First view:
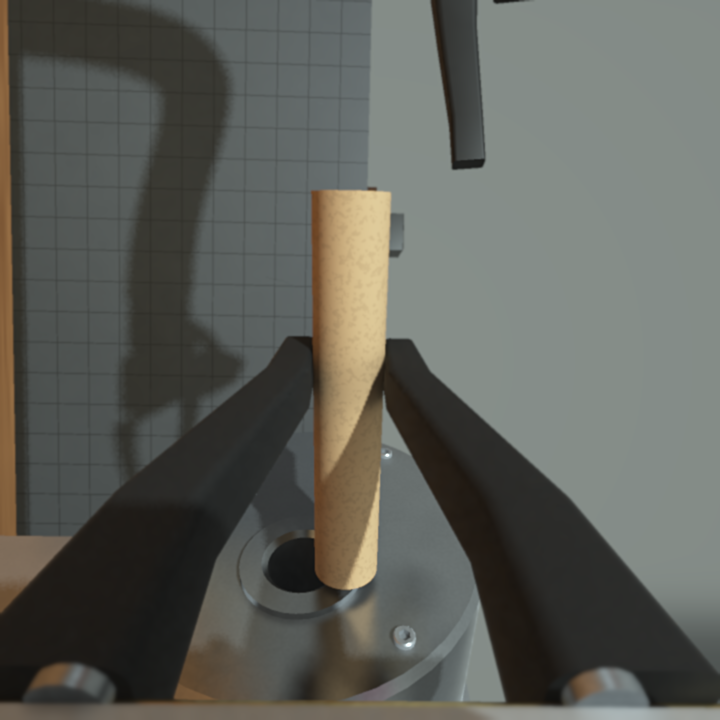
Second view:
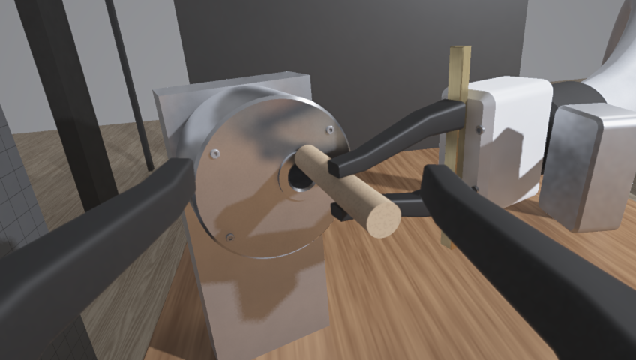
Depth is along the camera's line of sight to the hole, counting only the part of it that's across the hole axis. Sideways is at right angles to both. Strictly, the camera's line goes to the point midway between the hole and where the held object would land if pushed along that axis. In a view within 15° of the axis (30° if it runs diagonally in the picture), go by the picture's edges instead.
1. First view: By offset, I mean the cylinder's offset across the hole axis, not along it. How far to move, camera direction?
4 mm away from the camera.
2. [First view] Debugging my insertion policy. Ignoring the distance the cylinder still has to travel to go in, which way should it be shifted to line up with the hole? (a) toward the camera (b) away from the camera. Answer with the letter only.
b
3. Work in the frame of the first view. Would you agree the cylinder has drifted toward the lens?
Yes
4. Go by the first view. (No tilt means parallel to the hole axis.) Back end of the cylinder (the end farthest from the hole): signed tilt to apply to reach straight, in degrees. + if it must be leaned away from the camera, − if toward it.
-6°
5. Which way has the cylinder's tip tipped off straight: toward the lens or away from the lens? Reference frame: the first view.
Toward the lens, by 6°.
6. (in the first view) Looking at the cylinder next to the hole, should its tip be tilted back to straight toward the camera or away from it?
Its tip should be tilted back away from the camera.
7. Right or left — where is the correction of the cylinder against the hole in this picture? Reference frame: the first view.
Left
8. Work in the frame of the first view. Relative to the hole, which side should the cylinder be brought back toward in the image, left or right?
Left
